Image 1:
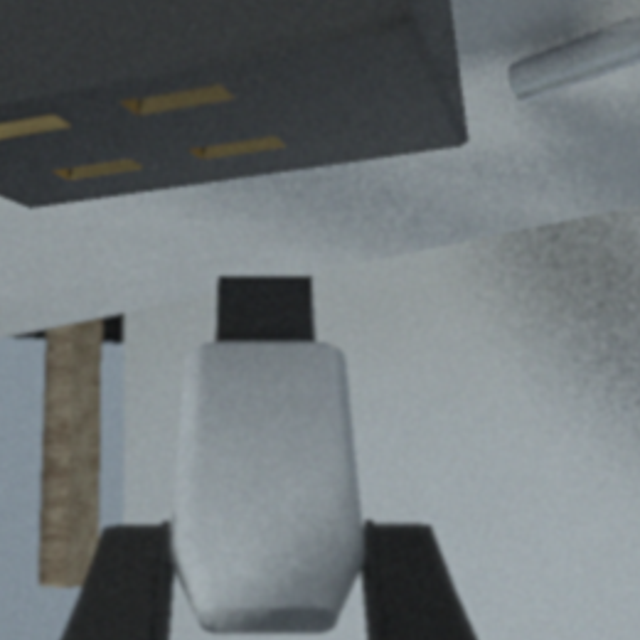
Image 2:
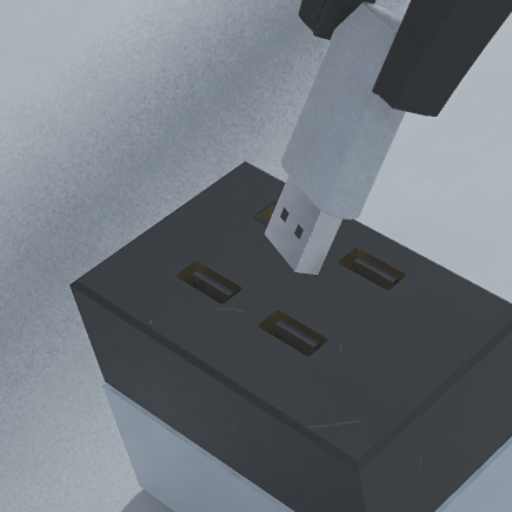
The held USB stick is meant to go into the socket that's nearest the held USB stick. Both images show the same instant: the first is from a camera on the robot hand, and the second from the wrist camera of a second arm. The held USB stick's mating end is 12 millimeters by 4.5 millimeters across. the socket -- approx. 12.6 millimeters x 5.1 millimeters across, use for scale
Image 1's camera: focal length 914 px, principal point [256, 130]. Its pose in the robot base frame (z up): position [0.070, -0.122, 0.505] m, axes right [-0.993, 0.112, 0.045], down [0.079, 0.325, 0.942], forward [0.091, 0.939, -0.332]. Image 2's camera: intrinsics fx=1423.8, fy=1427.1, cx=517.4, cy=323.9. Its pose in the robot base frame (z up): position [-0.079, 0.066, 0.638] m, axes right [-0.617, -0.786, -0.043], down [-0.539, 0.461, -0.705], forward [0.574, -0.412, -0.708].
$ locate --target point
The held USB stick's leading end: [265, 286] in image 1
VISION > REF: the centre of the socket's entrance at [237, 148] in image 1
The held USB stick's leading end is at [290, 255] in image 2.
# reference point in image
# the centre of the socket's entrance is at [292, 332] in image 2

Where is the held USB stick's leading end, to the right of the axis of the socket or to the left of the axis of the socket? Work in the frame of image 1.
right
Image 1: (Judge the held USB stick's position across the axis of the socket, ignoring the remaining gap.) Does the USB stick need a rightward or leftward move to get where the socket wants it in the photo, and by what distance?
Leftward, 3 mm
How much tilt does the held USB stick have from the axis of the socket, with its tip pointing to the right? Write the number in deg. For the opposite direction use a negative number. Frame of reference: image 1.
2
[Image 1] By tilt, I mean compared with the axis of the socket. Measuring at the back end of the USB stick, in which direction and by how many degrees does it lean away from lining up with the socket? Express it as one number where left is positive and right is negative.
+2°
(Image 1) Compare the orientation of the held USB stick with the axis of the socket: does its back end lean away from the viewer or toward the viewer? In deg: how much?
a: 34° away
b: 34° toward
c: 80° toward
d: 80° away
b
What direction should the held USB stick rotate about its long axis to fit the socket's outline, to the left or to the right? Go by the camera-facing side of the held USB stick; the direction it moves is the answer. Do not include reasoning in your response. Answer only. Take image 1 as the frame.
left
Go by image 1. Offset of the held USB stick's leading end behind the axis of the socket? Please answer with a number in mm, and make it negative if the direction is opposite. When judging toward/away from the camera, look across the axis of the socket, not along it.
-2
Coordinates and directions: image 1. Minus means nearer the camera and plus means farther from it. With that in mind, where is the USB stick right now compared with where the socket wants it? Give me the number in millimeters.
-2 mm
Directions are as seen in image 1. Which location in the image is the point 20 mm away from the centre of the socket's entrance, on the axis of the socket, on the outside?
[242, 295]
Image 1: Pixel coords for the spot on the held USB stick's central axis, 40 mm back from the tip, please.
[267, 603]
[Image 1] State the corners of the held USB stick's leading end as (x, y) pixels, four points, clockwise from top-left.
[217, 274], [312, 274], [311, 298], [218, 299]
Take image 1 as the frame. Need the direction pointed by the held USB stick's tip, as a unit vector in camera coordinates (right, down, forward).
[0.00, -0.59, 0.80]
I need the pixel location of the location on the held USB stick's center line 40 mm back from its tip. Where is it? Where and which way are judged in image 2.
[386, 30]
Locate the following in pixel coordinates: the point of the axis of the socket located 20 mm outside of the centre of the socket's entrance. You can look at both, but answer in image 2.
[273, 245]
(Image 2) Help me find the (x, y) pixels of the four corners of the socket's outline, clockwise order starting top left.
[256, 325], [277, 309], [329, 339], [308, 357]
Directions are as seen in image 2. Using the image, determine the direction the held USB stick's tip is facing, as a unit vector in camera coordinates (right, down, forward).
[-0.42, 0.83, 0.37]
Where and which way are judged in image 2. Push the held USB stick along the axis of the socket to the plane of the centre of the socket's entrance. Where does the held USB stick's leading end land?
[308, 339]
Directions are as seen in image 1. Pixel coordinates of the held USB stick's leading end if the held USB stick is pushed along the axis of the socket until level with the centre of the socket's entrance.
[258, 143]
